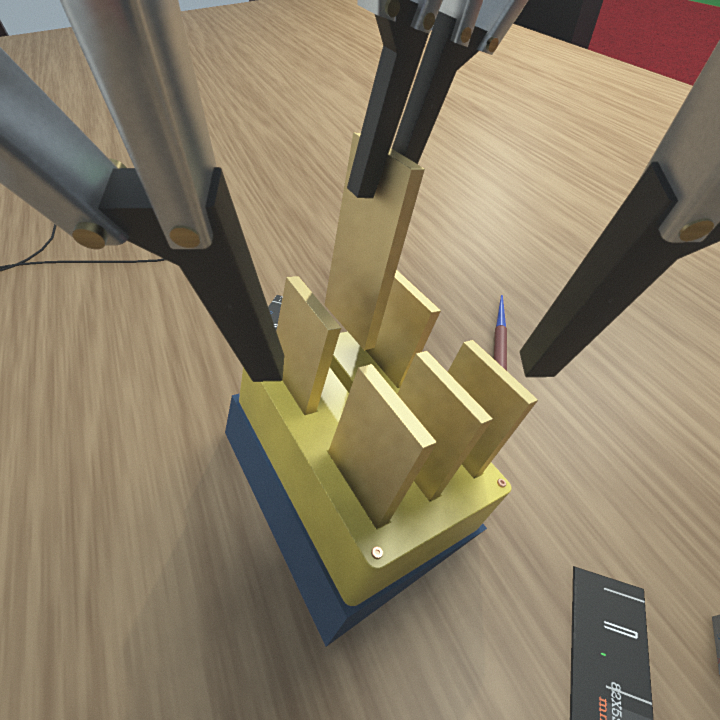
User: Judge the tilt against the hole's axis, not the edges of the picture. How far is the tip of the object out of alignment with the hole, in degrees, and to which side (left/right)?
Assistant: 4 degrees, right
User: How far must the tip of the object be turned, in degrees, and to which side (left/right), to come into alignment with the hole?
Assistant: 4 degrees, left
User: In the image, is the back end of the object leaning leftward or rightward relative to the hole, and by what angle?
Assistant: Leftward, 4°
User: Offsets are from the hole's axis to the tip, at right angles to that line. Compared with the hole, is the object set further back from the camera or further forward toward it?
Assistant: Further back
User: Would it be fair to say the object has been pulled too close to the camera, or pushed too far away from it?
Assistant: pushed
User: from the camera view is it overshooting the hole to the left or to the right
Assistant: to the left
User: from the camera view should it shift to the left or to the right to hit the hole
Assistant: to the right
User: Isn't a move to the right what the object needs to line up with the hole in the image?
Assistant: Yes
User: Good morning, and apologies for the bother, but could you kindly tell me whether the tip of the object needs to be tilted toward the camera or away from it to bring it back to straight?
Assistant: Toward
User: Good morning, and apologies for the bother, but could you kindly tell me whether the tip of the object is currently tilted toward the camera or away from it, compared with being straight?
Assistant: Away
